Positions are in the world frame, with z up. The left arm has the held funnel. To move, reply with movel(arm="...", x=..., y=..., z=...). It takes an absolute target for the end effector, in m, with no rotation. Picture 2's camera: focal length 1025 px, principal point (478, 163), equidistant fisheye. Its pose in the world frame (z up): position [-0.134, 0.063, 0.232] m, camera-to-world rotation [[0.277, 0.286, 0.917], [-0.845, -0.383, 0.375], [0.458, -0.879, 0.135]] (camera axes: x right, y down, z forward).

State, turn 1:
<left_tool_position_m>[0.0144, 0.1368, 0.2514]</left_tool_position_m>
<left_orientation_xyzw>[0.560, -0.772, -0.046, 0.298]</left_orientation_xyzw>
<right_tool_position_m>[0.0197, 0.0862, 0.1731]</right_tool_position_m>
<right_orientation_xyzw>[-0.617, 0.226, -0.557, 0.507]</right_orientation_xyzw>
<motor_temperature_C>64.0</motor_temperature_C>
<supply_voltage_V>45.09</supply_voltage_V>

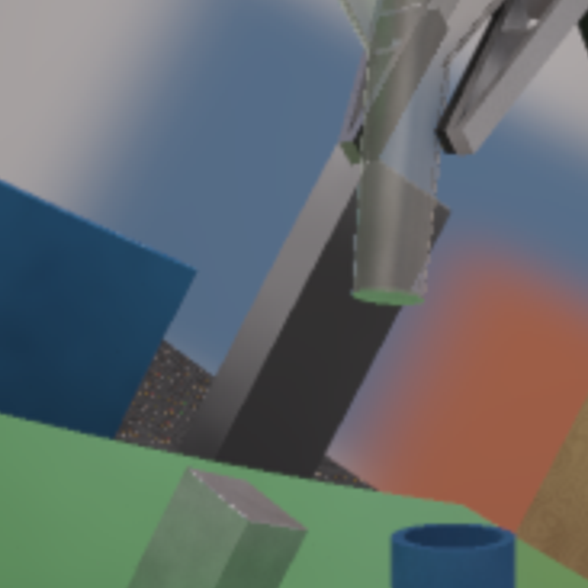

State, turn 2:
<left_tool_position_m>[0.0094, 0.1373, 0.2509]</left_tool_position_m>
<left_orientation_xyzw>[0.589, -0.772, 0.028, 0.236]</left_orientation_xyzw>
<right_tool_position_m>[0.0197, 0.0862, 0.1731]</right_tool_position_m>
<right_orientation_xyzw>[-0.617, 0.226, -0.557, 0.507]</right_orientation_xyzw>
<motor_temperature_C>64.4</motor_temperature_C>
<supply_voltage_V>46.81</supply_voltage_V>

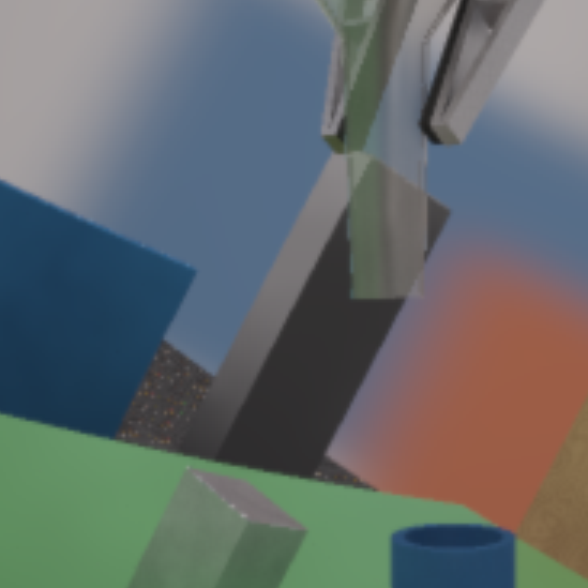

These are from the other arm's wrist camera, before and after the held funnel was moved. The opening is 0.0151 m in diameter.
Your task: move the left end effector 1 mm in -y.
movel(arm="left", x=0.0094, y=0.1363, z=0.2509)
